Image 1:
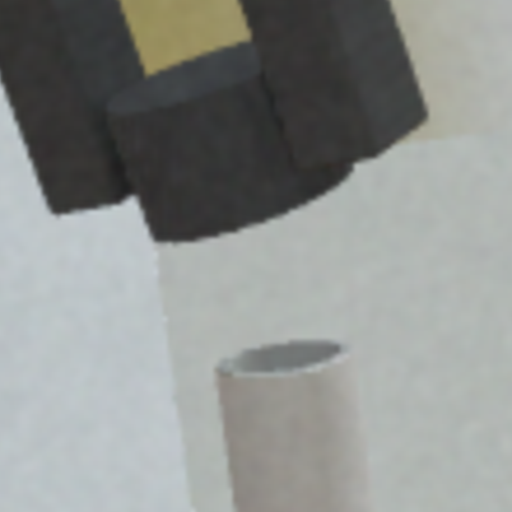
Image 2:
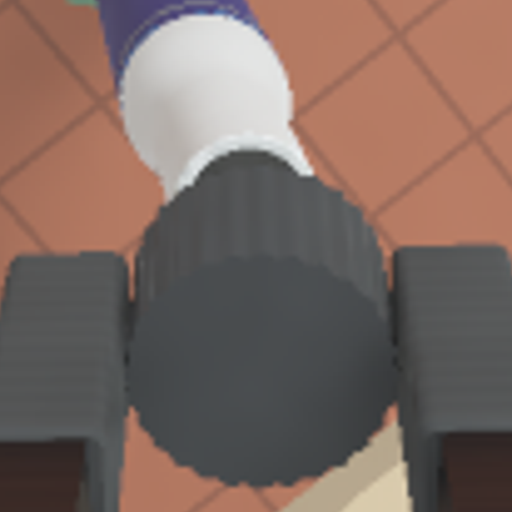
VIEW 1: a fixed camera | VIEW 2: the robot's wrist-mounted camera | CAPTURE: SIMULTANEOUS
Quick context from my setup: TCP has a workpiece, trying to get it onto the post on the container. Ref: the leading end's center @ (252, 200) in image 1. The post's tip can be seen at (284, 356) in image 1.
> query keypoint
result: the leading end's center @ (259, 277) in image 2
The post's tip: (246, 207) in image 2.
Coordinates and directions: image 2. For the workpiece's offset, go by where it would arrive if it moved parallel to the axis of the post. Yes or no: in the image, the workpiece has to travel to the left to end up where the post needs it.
No
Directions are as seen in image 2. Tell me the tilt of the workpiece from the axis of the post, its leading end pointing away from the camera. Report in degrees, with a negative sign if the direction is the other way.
-6
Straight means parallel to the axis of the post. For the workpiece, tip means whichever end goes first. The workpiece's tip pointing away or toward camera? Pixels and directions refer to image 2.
toward
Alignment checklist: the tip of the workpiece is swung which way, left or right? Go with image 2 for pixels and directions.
right
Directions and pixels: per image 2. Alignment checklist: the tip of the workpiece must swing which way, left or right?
left
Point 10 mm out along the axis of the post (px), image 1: (270, 256)
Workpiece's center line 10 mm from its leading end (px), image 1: (218, 103)
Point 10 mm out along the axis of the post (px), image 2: (263, 250)
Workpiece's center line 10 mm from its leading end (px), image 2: (260, 349)
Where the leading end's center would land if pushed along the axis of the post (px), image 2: (234, 208)
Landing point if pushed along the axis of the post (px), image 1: (274, 356)
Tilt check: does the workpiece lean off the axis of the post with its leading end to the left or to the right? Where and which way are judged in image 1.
Right
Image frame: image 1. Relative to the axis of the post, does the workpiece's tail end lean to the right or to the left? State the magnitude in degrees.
Left, 12°
